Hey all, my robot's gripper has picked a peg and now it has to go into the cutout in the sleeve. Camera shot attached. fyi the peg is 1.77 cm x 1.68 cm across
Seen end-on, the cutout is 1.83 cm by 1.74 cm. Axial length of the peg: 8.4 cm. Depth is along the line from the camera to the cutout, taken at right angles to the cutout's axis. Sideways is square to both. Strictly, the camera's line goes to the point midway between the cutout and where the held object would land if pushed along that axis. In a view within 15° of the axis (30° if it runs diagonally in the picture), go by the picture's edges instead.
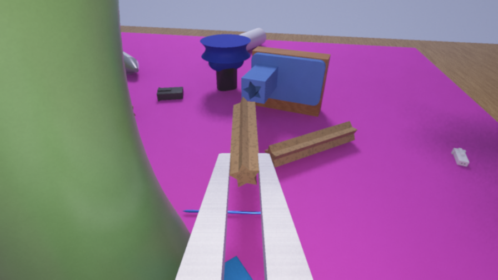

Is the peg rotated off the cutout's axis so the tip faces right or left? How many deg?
18° left
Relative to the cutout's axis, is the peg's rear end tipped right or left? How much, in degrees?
18° right
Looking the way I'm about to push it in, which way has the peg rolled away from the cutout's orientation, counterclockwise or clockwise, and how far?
Clockwise, 8°.
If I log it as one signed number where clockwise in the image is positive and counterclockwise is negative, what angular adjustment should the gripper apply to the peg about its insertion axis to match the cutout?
-8°
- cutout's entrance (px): (252, 90)
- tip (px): (244, 106)
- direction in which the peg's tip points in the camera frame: [0.00, -0.57, 0.82]
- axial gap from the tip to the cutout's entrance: 28 mm
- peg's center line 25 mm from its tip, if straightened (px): (232, 121)
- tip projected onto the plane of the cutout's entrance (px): (256, 92)
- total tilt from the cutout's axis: 22°
